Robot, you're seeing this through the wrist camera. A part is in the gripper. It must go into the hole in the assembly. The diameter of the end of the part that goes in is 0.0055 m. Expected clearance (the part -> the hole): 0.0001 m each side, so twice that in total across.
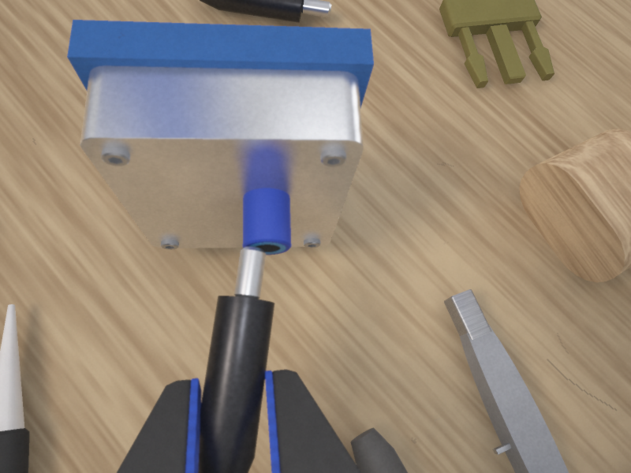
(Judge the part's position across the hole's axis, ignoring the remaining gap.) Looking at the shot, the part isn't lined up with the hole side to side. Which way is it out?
Left
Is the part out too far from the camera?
No
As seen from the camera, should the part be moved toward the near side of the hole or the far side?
far
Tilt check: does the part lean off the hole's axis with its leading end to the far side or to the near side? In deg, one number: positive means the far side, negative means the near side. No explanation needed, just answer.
-7
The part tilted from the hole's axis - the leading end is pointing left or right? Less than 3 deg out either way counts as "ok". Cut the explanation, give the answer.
right
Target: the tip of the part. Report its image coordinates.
(253, 248)
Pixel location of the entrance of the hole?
(267, 248)
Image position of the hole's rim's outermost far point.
(266, 252)
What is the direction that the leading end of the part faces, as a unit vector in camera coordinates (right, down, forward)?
[0.11, -0.97, 0.22]
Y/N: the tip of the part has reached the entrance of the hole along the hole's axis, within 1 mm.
yes
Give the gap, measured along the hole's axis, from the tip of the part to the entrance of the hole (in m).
0.0005
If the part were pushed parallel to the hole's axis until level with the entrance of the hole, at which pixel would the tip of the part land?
(253, 246)
